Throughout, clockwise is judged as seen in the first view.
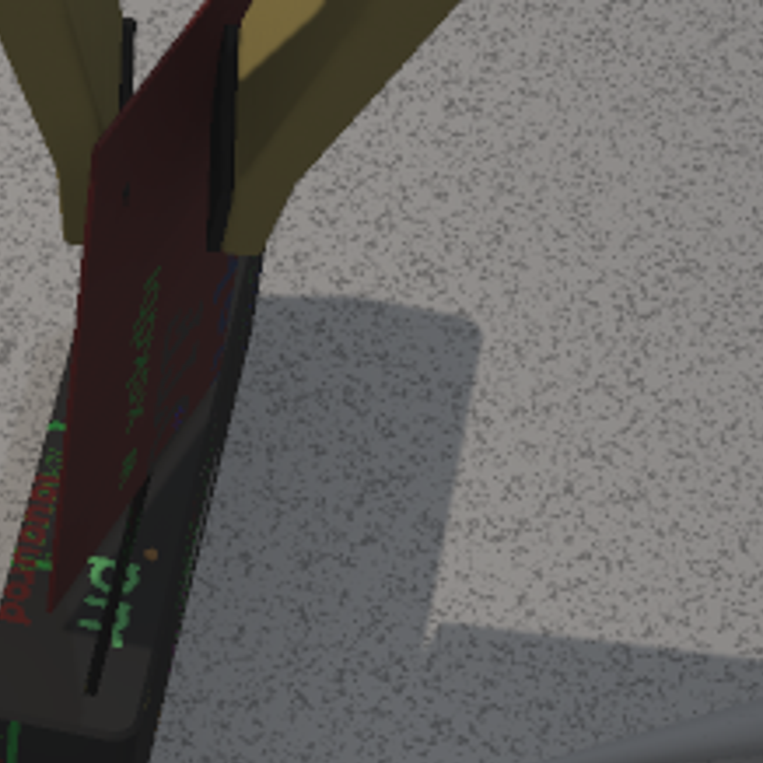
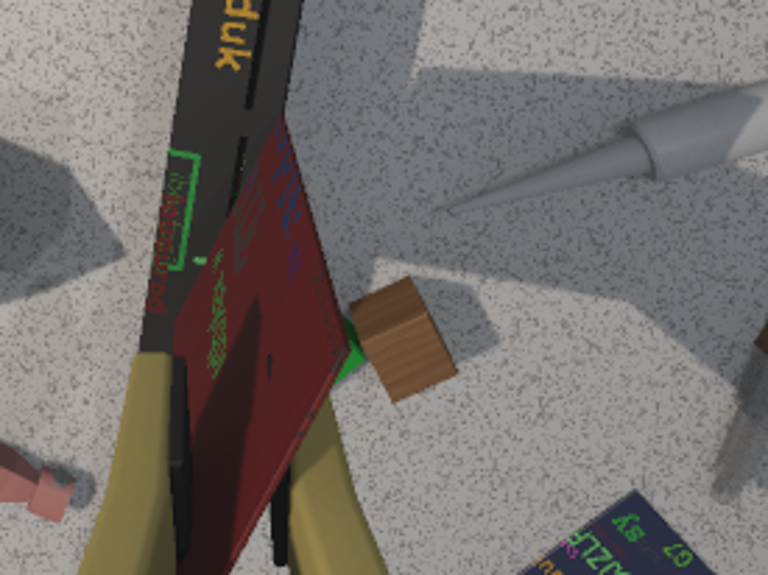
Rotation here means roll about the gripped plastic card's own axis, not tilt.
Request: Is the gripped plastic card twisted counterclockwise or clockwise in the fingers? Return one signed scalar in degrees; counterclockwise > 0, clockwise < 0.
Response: -27
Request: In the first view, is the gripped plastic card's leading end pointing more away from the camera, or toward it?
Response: away
